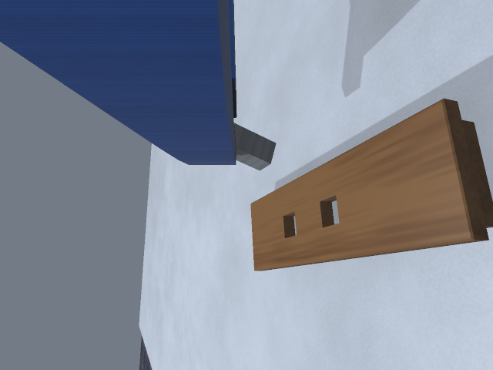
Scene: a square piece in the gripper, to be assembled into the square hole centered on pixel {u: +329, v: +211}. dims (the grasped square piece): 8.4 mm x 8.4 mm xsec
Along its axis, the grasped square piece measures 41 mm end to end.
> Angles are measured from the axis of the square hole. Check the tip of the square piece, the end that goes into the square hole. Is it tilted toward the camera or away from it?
Toward the camera
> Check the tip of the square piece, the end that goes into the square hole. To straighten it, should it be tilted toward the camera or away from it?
Away from it
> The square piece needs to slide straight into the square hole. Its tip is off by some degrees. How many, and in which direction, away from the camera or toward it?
5 degrees, toward the camera.
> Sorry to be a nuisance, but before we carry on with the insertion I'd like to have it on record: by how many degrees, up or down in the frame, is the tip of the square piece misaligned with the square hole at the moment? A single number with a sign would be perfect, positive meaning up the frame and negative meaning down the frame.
-18°
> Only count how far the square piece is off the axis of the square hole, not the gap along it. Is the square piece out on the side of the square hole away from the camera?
Yes
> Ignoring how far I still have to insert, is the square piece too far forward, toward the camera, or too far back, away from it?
It's too far back.
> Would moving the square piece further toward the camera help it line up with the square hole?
Yes
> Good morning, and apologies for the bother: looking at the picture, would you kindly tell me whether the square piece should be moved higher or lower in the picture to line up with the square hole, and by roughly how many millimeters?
Lower, by 17.4 mm
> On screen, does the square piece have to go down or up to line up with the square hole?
Down
